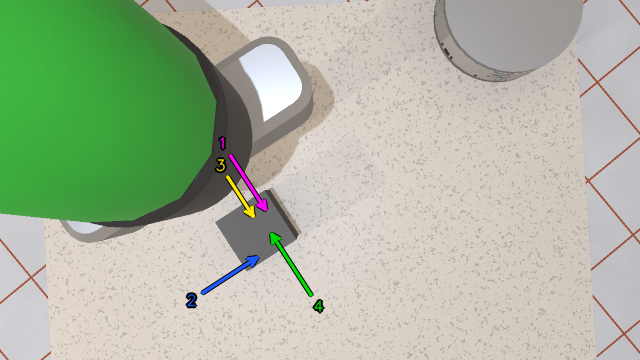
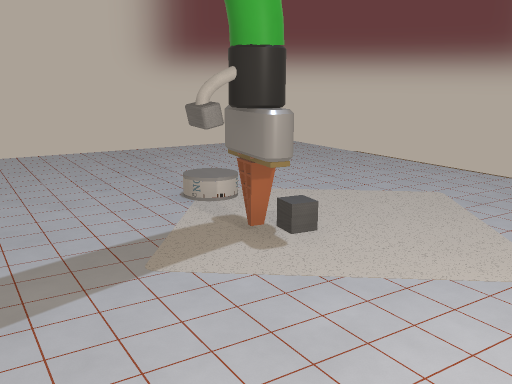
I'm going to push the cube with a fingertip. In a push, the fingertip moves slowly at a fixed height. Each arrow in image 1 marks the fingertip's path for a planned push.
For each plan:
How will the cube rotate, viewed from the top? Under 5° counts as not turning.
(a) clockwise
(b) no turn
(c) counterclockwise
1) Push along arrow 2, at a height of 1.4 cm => c
